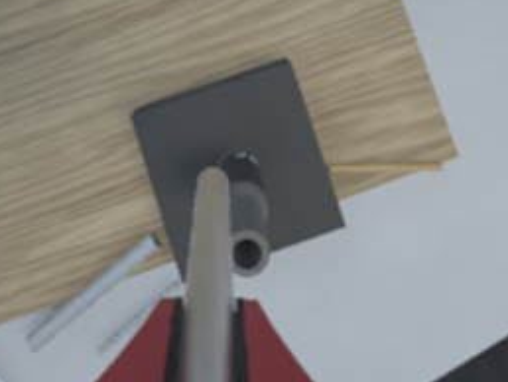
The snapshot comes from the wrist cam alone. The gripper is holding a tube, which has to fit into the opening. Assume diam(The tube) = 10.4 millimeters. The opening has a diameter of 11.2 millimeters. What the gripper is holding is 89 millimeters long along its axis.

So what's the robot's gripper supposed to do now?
Shift the tube 10.7 mm right and 31.8 mm farther from the camera. Then guide it straight in.
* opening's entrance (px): (247, 254)
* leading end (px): (212, 183)
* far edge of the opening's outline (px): (247, 269)
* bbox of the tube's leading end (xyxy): [197, 167, 228, 198]
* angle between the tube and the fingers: 0°
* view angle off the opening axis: 27°
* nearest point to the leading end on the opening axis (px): (249, 278)
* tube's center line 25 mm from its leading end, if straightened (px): (211, 215)
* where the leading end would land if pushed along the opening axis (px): (213, 167)
